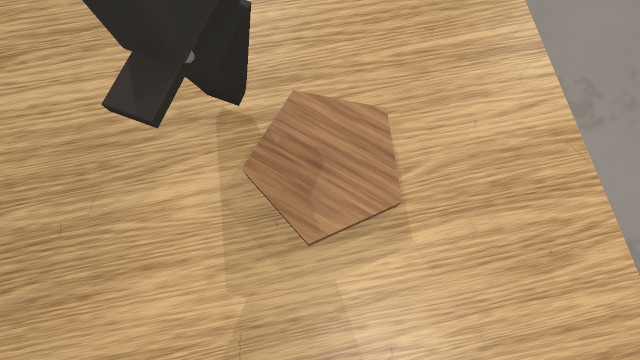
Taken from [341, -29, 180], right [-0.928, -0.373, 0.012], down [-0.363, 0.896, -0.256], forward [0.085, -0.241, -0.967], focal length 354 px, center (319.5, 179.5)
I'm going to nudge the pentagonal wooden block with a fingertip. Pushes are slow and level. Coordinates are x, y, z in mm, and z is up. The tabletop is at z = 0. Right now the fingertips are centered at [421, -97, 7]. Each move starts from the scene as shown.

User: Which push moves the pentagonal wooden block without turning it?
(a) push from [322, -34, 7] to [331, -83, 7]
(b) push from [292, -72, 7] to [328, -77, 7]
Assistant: (b)

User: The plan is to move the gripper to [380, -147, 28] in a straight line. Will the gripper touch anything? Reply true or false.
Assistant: false

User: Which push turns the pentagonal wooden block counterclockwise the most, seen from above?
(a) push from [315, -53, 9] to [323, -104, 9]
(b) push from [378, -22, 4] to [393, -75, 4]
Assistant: (a)

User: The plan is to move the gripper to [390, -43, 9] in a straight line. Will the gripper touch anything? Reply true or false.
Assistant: true
